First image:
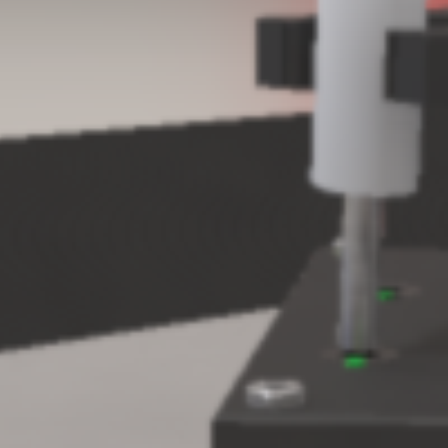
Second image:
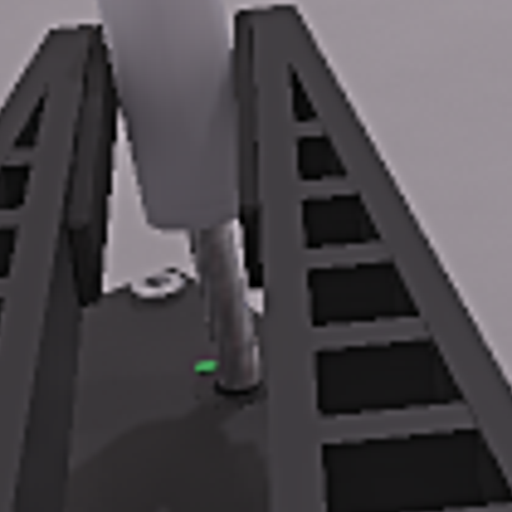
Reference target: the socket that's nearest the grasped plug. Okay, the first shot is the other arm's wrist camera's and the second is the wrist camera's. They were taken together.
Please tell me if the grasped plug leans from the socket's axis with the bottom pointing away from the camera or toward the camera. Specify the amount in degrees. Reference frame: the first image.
4° away

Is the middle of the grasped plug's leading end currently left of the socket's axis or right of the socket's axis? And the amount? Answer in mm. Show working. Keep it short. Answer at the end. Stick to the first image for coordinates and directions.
Bottom at [357, 350], socket at [359, 354]
Gap along the axis ≈ 0.3 mm
Pushed straight in, it lands at [357, 353]
Its miss has a component of 2.2 px left
Scale that way ≈ 9.63 px/mm
Offset = 2.2 / 9.63 = 0.2 mm
Answer: 0.2 mm left

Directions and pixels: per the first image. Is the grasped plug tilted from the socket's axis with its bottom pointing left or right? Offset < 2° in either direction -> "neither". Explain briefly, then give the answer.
Bottom at [357, 350]
30 mm back along its center line: [369, 68]
If it were straight, that would be at [352, 64]
The difference has a component of 16.9 px right
At about 9.96 px/mm, that's 16.9 / 9.96 = 1.7 mm
Its rear end leans asin(1.7 / 30) = 3° that way, so its bottom points left
Answer: left
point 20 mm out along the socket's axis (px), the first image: [356, 165]
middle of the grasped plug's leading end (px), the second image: [243, 385]
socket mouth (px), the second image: [236, 386]
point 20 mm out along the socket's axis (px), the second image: [213, 187]
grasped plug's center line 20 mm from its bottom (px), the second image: [199, 186]
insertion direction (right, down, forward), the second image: [0.12, 0.97, 0.20]
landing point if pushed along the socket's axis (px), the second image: [243, 387]
